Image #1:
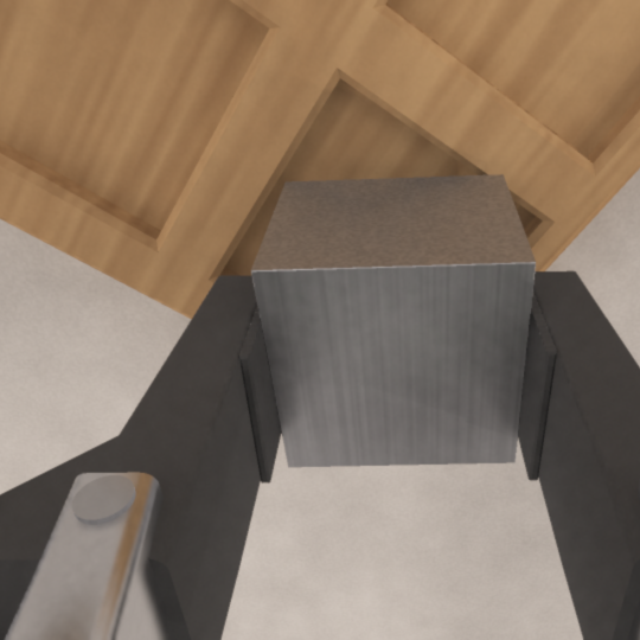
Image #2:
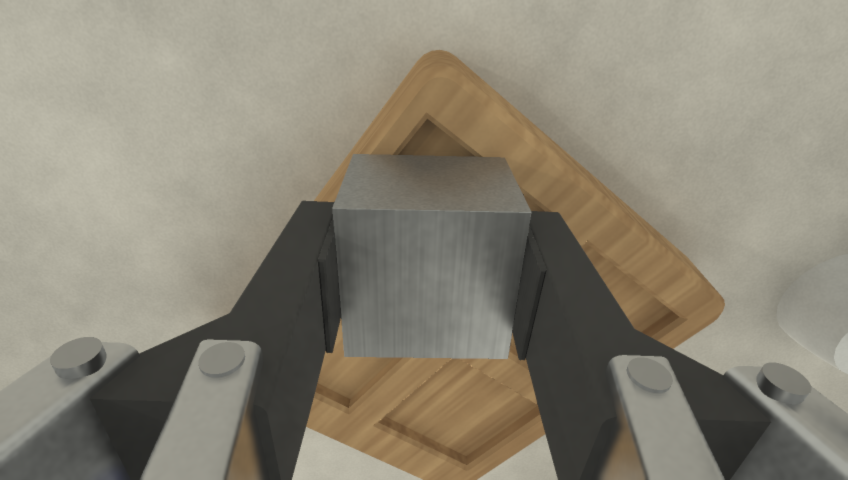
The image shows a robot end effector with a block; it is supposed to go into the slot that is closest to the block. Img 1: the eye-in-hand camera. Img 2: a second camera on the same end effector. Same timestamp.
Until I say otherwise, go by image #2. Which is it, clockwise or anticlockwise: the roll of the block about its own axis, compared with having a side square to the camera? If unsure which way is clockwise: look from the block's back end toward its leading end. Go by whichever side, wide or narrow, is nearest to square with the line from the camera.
clockwise
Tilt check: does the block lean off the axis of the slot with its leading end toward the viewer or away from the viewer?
away
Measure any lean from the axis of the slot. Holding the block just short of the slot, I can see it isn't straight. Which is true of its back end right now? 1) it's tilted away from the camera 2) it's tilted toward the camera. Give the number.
2
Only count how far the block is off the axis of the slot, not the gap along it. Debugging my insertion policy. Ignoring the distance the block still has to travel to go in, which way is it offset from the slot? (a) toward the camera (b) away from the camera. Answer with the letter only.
a
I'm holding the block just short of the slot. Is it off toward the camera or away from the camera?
It's off toward the camera.
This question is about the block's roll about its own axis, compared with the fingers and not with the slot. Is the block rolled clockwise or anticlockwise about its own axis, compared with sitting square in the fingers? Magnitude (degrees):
anticlockwise, 1 degree
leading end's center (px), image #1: (397, 272)
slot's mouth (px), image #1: (376, 251)
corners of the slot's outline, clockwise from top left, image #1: (339, 79), (544, 223), (405, 382), (217, 278)
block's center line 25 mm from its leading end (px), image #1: (397, 366)
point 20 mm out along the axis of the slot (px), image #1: (373, 315)
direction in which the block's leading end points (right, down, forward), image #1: [0.01, -0.56, 0.83]
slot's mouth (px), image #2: (440, 231)
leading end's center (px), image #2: (426, 222)
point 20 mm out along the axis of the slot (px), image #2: (442, 282)
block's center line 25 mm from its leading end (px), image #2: (428, 284)
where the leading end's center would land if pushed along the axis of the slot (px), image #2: (426, 219)
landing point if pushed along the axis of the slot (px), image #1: (397, 268)
